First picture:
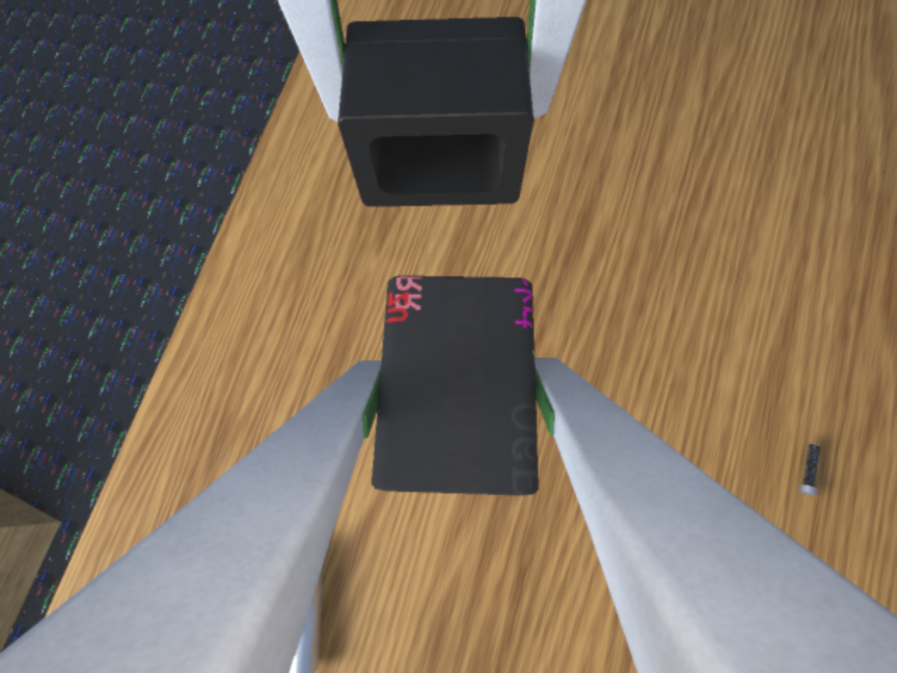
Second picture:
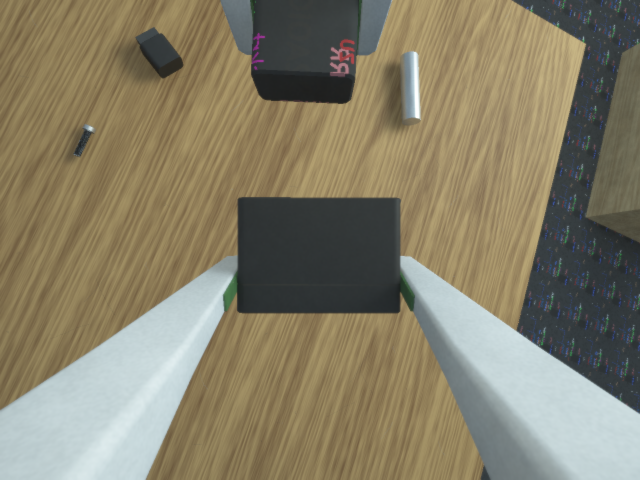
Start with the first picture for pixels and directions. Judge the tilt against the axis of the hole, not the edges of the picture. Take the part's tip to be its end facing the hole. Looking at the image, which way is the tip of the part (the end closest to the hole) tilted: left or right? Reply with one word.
right
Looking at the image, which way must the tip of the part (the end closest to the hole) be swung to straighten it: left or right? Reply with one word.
left
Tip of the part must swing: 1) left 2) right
1
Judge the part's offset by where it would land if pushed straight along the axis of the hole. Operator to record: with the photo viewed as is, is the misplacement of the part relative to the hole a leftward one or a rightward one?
Rightward
